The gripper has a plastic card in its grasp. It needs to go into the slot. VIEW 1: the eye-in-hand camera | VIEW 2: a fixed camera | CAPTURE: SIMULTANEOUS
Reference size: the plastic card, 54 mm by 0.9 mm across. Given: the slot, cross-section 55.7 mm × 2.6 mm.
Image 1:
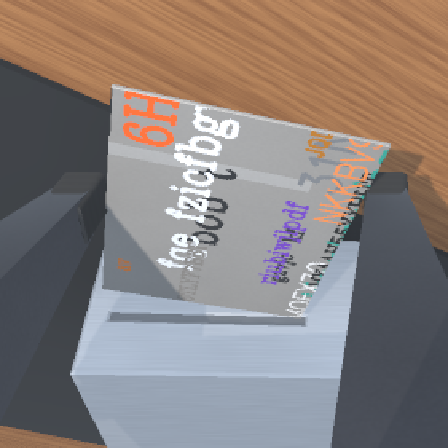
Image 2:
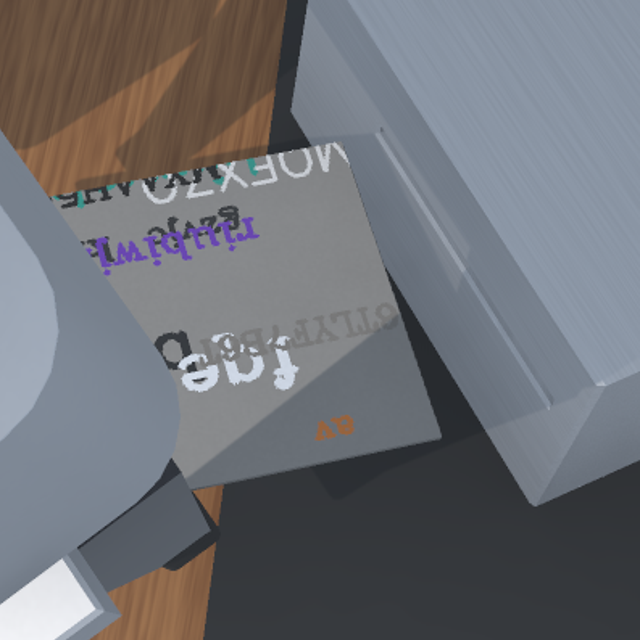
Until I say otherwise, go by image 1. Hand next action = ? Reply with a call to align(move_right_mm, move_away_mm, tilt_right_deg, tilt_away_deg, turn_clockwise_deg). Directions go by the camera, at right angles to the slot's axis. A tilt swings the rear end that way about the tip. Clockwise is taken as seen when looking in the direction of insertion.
align(0.5, 1.9, -10, 6, -2)

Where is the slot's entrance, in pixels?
(209, 318)

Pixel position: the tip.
(204, 302)

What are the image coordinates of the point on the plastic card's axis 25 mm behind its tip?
(216, 261)

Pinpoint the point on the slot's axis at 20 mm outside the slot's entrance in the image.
(203, 284)

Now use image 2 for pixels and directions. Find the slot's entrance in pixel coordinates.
(460, 260)

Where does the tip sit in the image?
(390, 285)

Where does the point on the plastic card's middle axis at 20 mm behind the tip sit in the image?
(269, 309)

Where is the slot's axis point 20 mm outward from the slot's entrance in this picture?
(349, 307)

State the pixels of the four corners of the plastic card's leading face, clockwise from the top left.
(345, 148), (440, 428), (438, 430), (344, 151)

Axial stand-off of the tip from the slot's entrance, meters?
0.0130 m

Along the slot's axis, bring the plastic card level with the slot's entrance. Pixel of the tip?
(462, 254)

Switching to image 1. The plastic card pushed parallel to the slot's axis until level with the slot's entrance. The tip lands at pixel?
(208, 324)
